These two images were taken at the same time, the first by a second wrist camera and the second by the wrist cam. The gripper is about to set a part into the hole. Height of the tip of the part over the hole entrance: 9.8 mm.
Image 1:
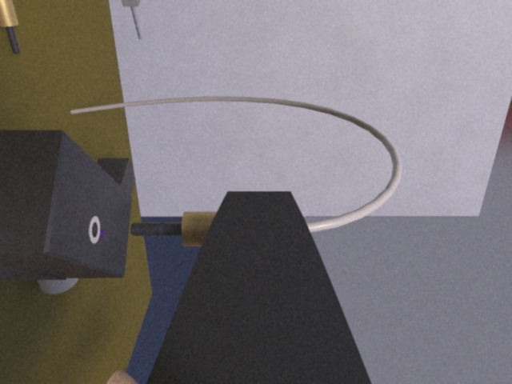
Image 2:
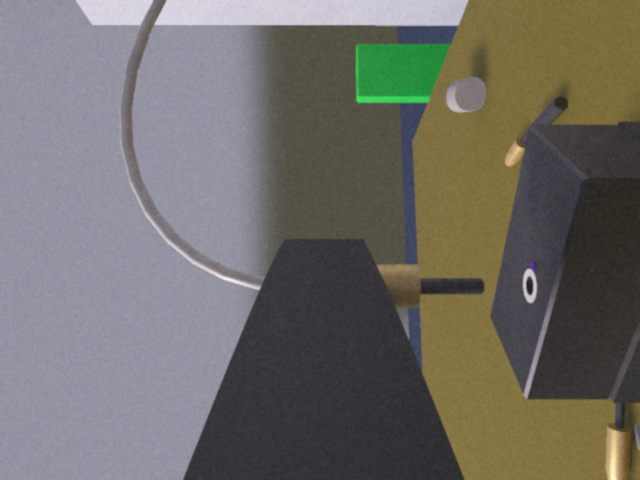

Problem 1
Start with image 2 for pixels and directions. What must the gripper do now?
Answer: It's lined up and straight, so push it straight in.
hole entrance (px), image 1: [94, 229]
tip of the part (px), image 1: [131, 229]
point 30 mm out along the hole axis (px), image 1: [207, 229]
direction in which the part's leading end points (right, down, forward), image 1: [-1.00, 0.00, 0.00]
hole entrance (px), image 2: [529, 285]
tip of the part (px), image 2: [482, 286]
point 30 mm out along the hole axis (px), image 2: [387, 285]
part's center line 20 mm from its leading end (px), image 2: [388, 286]
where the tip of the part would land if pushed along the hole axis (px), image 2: [529, 286]
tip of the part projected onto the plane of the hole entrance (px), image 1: [94, 229]
